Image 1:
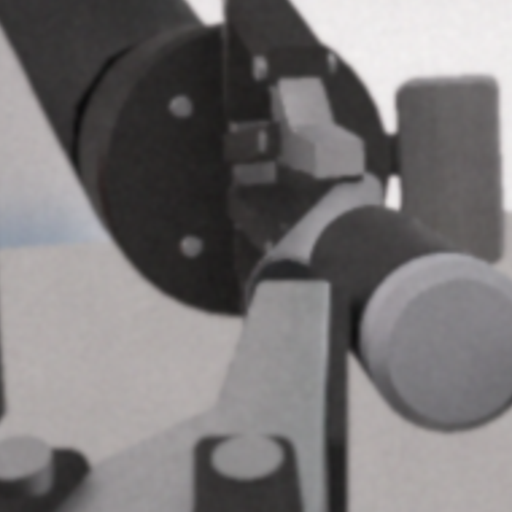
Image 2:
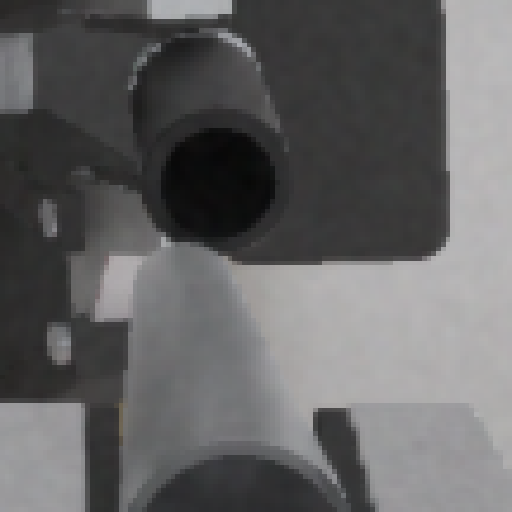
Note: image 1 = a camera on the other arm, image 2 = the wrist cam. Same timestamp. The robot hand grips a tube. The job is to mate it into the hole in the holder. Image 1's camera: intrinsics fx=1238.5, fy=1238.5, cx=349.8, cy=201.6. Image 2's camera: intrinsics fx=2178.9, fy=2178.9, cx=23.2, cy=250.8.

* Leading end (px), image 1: [286, 296]
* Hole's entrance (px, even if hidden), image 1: [372, 269]
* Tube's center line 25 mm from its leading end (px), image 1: [311, 262]
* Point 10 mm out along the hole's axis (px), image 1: [356, 254]
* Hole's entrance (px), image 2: [218, 183]
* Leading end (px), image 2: [184, 294]
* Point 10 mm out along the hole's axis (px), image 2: [225, 216]
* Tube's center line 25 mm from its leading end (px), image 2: [189, 322]
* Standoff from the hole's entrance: 5.5 mm
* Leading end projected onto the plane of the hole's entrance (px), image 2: [181, 275]
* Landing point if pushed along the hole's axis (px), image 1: [292, 306]
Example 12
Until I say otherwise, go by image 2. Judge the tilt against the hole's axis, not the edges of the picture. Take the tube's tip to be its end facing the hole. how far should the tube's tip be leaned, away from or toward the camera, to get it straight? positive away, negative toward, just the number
-14°
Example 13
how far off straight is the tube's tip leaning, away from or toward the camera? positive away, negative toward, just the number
+14°
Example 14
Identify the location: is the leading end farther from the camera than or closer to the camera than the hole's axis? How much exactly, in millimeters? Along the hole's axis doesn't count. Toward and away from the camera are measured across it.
8.2 mm farther
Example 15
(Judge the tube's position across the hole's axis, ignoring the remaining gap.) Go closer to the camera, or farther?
Closer.
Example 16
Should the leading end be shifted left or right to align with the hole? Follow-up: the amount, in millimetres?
5.0 mm right
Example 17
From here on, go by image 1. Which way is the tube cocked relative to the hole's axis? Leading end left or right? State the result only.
Left
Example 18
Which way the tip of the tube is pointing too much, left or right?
It points too much to the left.
